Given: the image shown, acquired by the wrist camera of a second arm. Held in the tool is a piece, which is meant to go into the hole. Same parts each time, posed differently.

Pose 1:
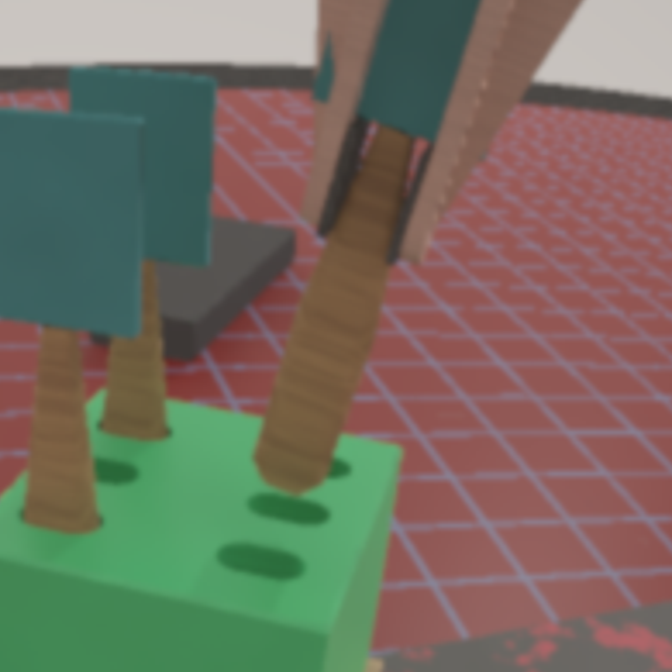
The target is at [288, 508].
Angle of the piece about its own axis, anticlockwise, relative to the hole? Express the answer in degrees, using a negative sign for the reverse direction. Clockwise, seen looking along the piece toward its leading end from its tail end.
1
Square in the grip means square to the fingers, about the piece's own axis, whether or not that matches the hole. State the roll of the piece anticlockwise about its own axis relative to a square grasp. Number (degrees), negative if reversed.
3
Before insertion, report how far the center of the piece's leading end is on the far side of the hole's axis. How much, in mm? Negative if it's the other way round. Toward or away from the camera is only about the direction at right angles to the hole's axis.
-4.3
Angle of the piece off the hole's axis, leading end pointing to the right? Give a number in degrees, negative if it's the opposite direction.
-10
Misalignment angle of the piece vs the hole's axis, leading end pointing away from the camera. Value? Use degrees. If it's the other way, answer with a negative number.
6

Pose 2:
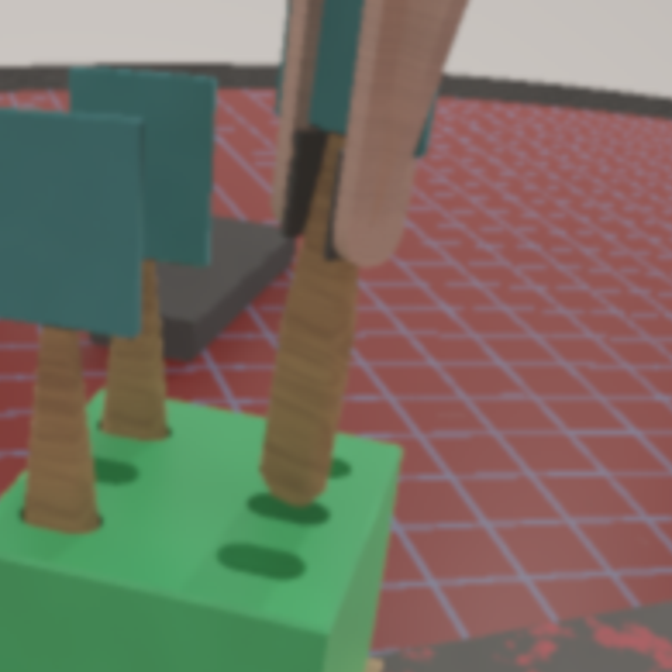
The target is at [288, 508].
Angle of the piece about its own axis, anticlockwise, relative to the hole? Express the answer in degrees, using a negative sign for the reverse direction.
-19
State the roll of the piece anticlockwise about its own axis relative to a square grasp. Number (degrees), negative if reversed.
18
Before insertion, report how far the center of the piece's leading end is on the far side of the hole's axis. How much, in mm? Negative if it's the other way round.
3.6
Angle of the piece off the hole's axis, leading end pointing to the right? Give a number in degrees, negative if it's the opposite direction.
-3
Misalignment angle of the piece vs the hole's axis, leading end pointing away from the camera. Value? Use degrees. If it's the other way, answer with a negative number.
1

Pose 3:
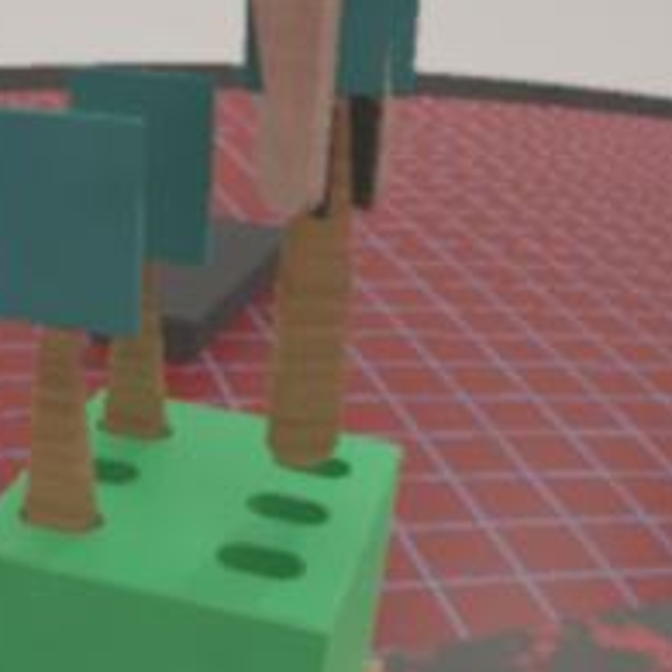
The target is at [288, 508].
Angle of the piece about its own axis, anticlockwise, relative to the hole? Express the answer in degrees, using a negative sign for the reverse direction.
28
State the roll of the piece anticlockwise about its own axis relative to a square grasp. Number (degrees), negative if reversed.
-30
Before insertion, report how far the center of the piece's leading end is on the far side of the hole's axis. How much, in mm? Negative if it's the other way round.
5.2
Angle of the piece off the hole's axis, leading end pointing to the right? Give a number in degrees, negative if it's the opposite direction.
1
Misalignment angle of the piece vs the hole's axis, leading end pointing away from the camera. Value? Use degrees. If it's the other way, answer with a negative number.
3

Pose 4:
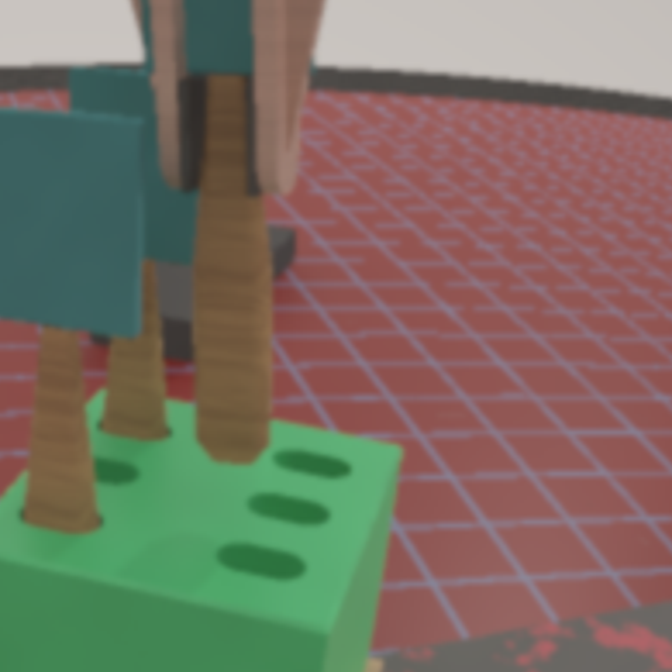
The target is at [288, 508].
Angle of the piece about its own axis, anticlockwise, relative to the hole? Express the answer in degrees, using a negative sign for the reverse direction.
2
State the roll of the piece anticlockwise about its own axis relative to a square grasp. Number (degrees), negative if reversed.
6
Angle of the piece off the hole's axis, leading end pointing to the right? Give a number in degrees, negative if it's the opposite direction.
4
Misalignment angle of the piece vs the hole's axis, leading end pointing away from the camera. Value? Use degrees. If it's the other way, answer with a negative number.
-3

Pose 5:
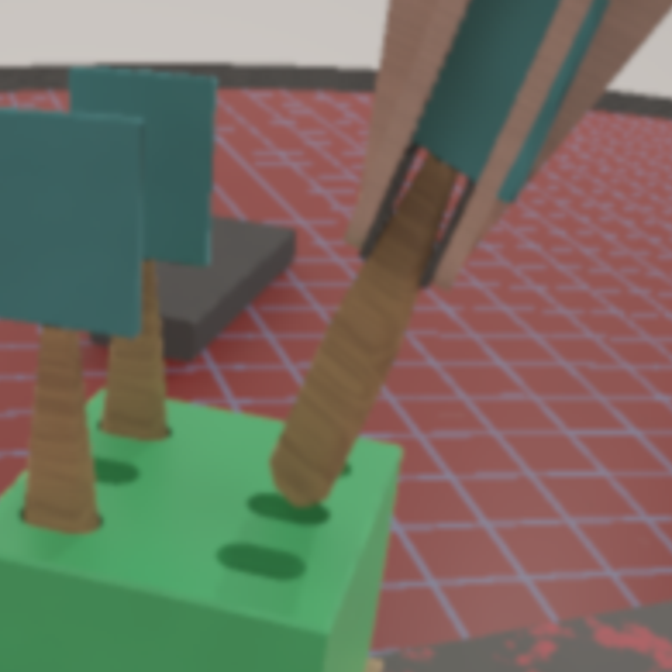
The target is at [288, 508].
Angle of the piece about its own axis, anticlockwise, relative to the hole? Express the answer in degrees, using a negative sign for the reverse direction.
-28
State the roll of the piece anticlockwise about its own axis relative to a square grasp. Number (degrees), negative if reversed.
-28
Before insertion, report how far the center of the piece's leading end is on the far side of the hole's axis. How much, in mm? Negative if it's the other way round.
1.8
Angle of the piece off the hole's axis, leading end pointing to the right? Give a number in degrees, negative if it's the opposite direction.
-16
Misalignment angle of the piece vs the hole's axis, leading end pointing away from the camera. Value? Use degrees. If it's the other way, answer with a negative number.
4

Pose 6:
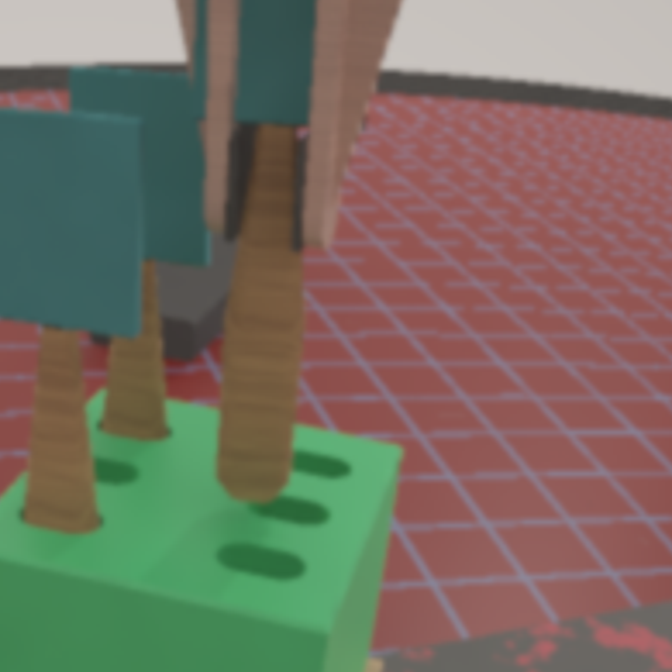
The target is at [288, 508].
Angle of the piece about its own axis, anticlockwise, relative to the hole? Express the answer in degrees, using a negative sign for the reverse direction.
15
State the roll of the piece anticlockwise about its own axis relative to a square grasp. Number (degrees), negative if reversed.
15
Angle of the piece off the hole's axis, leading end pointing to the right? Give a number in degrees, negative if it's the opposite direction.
0
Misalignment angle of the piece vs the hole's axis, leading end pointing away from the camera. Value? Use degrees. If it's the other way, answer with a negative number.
0

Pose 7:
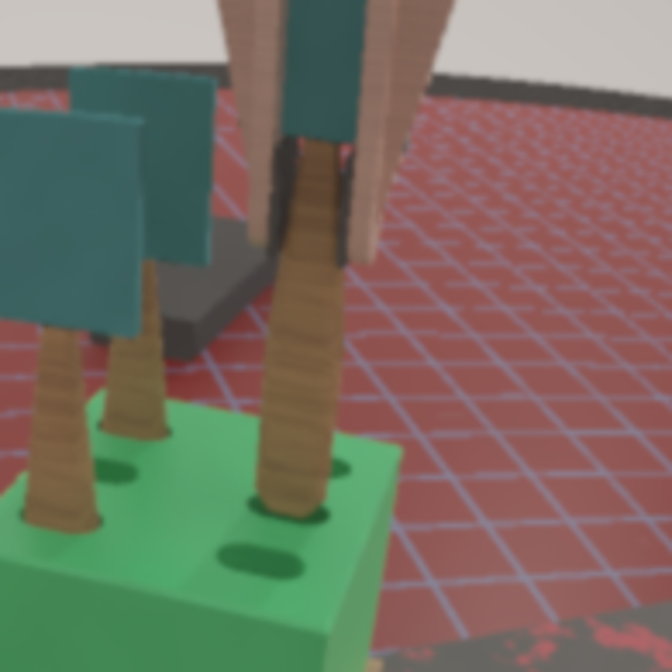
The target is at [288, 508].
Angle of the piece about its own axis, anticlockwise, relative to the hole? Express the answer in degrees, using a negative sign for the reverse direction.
0
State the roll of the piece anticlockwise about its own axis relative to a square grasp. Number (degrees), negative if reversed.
0
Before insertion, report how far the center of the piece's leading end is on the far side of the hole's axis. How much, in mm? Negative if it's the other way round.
0.0
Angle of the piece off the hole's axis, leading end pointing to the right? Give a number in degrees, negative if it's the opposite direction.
0
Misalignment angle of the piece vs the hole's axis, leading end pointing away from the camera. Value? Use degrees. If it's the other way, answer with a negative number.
0

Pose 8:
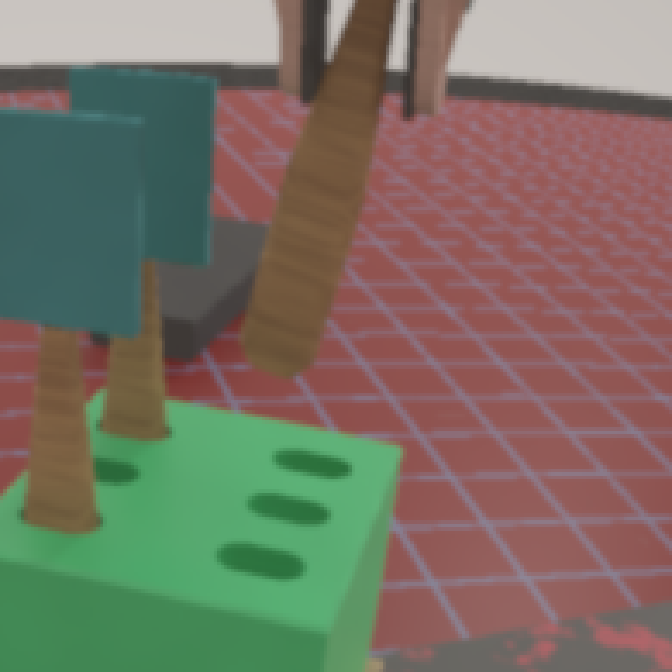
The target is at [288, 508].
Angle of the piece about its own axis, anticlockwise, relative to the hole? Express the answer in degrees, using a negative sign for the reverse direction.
0
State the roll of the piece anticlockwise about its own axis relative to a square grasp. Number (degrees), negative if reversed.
0
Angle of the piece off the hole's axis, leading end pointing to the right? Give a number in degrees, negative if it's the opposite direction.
-10
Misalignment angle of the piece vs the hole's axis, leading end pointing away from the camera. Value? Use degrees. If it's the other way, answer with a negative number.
3
